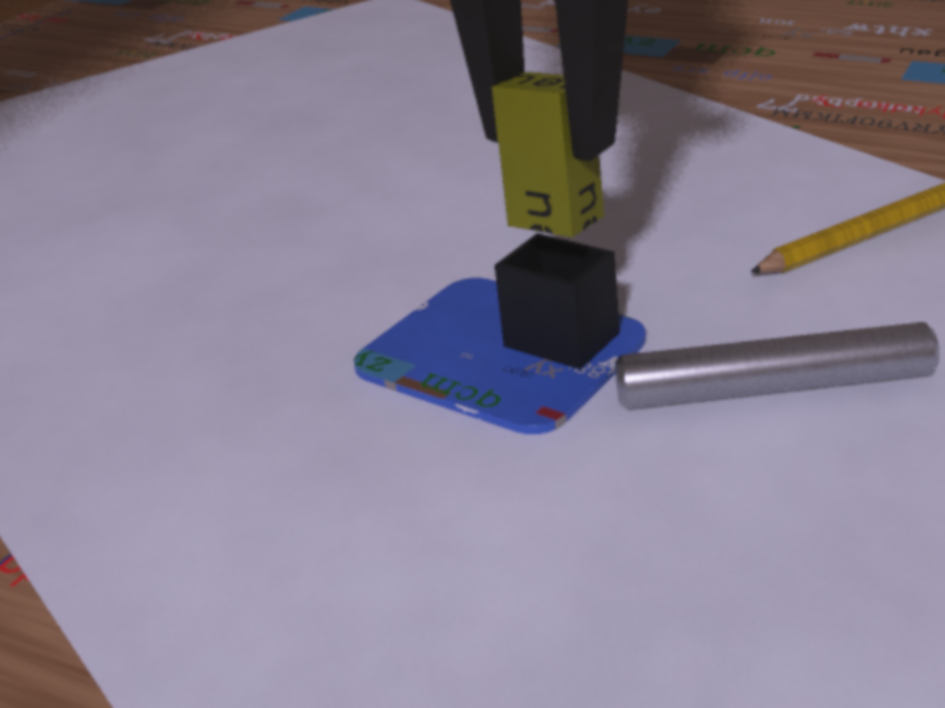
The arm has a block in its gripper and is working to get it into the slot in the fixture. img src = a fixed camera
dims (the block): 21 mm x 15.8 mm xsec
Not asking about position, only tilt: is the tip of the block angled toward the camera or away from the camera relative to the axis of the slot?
toward
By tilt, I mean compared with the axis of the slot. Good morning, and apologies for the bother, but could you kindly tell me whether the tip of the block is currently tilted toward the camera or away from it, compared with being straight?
Toward
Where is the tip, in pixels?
(556, 221)
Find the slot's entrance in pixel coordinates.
(554, 258)
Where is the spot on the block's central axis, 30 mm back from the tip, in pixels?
(546, 114)
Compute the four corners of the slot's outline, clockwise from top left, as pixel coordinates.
(503, 263), (538, 236), (605, 252), (571, 281)
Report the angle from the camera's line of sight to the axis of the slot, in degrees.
61°
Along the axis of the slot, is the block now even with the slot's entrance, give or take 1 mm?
no
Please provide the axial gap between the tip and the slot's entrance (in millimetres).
11.1 mm
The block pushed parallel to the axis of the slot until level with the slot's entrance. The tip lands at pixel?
(559, 257)
